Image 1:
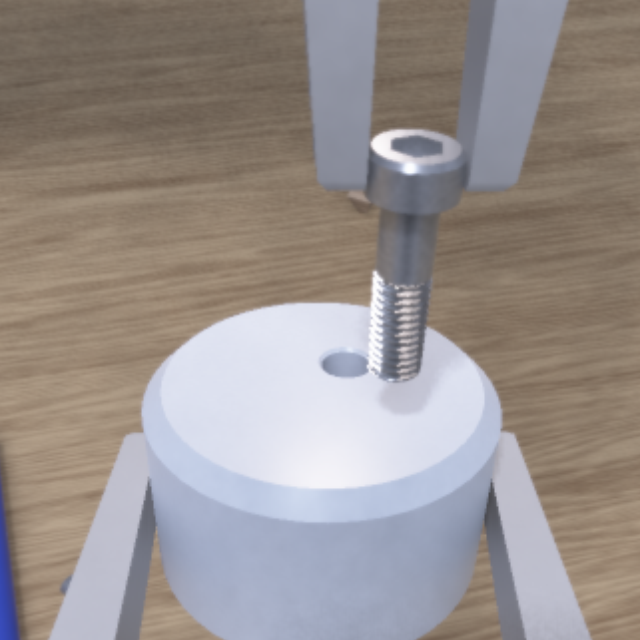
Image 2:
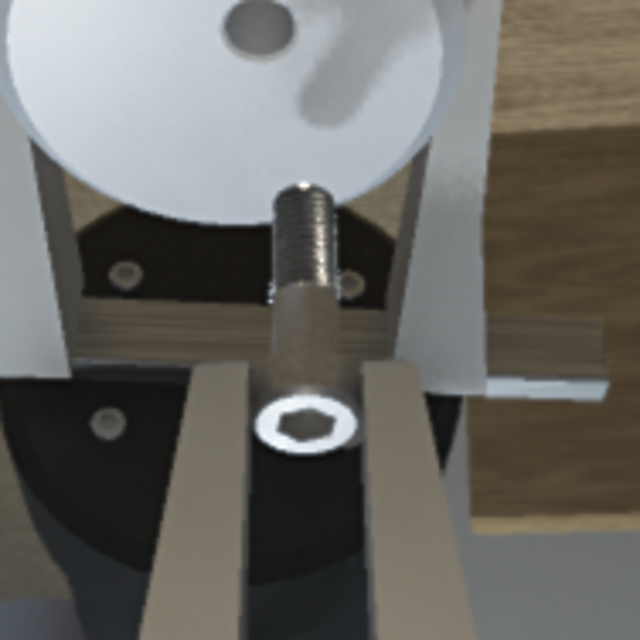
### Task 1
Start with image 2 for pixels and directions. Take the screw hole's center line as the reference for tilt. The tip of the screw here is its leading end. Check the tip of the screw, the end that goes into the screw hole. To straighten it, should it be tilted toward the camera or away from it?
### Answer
Away from it
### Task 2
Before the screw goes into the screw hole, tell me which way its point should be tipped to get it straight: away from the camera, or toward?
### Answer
Away
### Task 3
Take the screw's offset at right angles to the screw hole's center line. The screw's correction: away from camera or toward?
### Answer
Toward the camera.
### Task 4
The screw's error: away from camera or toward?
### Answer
Away from the camera.
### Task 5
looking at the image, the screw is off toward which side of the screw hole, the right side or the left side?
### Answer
the right side
